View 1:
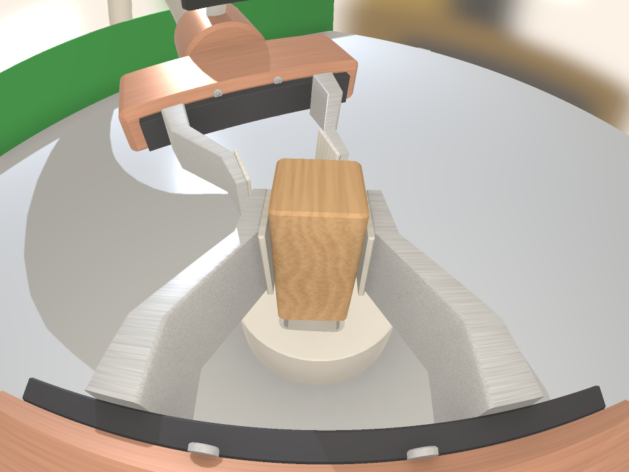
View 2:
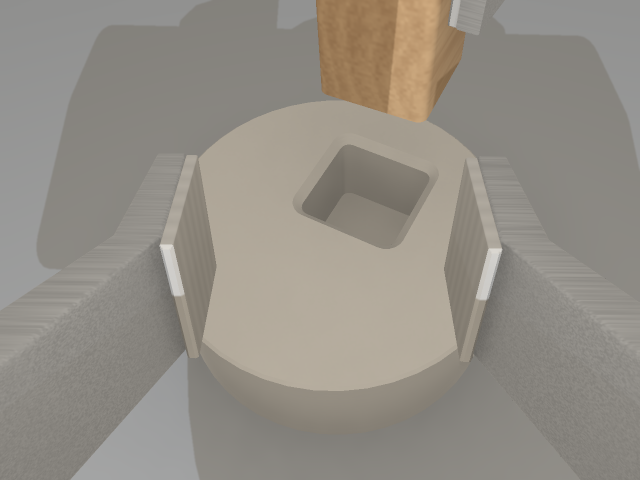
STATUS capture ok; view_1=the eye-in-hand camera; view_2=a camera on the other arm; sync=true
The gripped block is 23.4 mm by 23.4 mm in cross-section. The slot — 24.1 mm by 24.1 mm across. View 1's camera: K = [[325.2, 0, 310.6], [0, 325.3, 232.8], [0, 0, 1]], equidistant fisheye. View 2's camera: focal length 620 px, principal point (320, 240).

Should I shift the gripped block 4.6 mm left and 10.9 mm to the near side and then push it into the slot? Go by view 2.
Yes. It's already straight, so go ahead.
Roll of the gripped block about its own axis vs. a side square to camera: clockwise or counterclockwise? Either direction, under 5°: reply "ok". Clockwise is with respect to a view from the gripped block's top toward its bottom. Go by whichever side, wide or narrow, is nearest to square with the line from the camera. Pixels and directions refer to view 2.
clockwise
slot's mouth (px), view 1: (312, 303)
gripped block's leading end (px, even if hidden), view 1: (312, 292)
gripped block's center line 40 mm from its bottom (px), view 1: (317, 208)
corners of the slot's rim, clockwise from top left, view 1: (288, 280), (340, 282), (340, 328), (282, 325)
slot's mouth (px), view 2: (366, 187)
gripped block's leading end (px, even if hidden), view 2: (392, 75)
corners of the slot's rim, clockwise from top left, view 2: (344, 136), (433, 169), (390, 244), (297, 205)
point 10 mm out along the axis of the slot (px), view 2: (367, 159)
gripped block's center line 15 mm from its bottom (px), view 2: (395, 14)
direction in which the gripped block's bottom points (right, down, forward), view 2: [0.05, 0.57, 0.82]
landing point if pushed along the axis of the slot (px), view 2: (387, 153)
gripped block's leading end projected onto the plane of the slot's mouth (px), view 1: (312, 326)
